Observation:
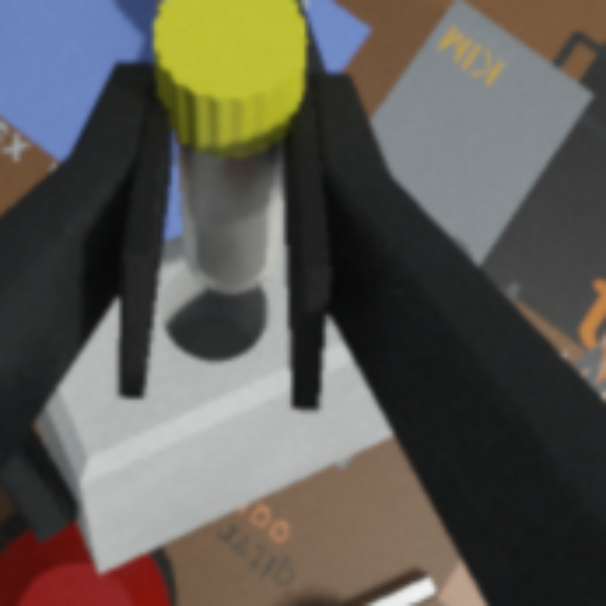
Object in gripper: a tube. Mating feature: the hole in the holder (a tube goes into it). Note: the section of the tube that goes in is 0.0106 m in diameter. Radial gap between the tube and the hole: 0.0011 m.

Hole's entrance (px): (214, 309)
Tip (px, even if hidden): (231, 252)
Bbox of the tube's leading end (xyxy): [188, 213, 273, 292]
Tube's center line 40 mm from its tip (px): (229, 77)
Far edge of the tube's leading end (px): (233, 213)
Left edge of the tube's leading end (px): (188, 249)
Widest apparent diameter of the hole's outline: 109 px
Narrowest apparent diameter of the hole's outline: 103 px
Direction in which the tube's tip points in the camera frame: [0.06, 0.55, 0.83]
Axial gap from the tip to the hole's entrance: 10.8 mm
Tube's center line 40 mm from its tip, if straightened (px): (243, 84)
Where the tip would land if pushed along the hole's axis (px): (228, 287)
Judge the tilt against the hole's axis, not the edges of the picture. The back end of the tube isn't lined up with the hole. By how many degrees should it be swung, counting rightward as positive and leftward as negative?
+2°
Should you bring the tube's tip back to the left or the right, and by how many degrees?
The left, 2°
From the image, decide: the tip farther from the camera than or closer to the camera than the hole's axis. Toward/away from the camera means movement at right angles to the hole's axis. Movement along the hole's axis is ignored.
Farther
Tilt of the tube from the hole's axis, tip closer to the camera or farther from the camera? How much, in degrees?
Closer, 1°
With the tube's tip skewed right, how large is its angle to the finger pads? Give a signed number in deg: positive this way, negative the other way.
2
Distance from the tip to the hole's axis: 3.2 mm
